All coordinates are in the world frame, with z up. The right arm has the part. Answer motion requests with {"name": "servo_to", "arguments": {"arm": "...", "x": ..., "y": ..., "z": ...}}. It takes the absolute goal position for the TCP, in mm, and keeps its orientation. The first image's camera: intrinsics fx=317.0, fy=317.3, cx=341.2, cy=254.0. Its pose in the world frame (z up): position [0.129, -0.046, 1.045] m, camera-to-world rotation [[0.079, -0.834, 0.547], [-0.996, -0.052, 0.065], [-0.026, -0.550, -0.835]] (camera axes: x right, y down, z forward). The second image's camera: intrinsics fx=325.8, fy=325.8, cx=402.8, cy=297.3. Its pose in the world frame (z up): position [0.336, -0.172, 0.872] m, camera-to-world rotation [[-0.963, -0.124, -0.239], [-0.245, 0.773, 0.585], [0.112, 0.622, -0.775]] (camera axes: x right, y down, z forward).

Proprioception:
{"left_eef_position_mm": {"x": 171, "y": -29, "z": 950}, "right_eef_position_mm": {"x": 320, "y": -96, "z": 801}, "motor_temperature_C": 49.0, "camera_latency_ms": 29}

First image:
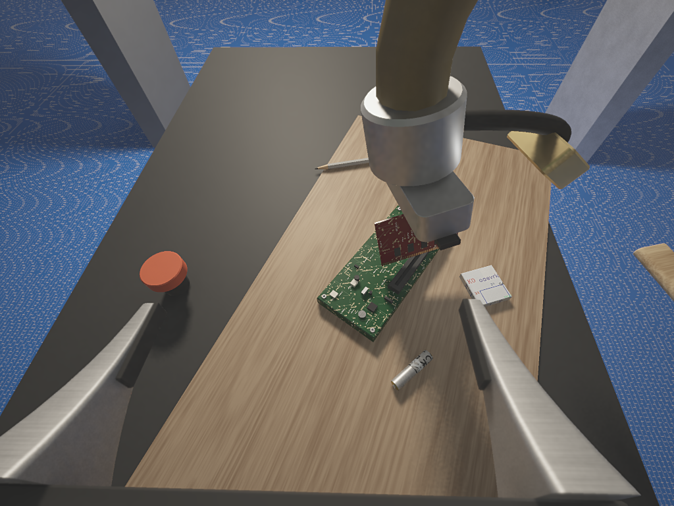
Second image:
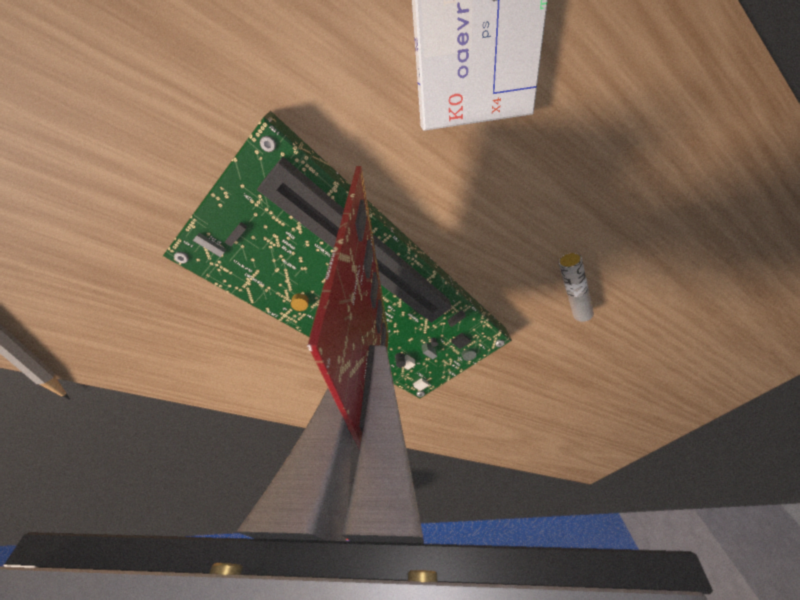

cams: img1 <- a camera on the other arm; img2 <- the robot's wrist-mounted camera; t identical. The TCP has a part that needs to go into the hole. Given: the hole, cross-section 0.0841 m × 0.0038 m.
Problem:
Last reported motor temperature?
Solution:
49.0 C
